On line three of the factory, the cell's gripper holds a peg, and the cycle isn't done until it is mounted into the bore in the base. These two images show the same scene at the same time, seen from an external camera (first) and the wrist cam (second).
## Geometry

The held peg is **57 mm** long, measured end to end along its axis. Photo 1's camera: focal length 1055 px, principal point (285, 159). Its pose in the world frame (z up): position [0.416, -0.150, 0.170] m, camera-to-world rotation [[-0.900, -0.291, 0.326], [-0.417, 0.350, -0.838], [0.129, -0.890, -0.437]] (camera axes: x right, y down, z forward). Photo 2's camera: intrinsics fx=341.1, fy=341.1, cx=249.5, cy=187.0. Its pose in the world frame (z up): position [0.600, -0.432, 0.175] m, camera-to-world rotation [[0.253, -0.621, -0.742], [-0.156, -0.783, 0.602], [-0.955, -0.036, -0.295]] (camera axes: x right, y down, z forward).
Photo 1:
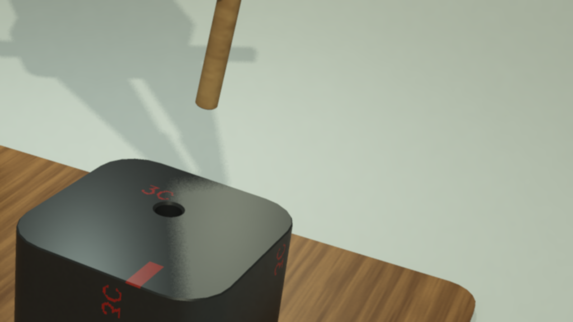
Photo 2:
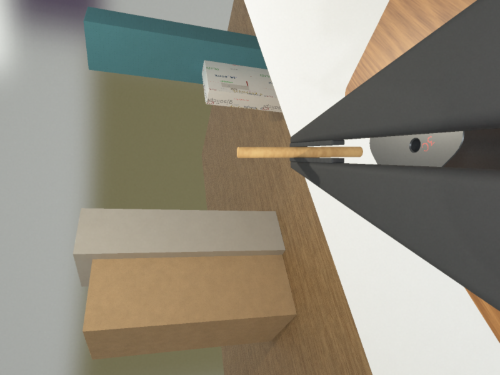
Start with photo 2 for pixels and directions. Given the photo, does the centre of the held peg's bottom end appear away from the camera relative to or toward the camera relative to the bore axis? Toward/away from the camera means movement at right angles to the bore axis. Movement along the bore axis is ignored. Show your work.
Photo 2: tip at (360, 151), bore at (414, 145)
Photo 1: tip at (206, 104), bore at (168, 209)
Let g be the gap along the axis, d the offset away from photo 2's camera, and s the offset downward in photo 2
s ≈ 5.1 mm
In photo 2 it looks 22.0 mm out along the axis: 0.74 g + 0.67 d - 0.01 s = 22.0
In photo 1 it looks 22.5 mm out along the axis: 0.87 g - 0.47 d + 0.12 s = 22.5
Solving: g = 26.9 mm, d = 3.2 mm
So: Away

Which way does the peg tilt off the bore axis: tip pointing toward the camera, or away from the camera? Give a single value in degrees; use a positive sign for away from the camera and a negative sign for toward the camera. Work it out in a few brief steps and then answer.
If it were straight, the peg would be seen about 55° from end-on
It's seen about 60° from end-on
Its back end leans 60 - 55 = 5° away from the camera, so its tip points toward the camera
So: -5
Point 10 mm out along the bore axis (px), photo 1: (172, 169)
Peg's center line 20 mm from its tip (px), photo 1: (225, 18)
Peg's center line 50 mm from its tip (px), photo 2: (254, 152)
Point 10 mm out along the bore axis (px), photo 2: (397, 143)
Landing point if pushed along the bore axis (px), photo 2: (408, 155)
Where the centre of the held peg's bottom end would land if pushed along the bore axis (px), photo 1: (194, 215)

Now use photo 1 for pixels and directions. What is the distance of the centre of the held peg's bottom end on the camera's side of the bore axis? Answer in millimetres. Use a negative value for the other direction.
1.8

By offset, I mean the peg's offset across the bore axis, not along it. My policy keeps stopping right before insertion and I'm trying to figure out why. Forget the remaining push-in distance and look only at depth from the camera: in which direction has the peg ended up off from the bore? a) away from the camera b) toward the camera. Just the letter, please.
b
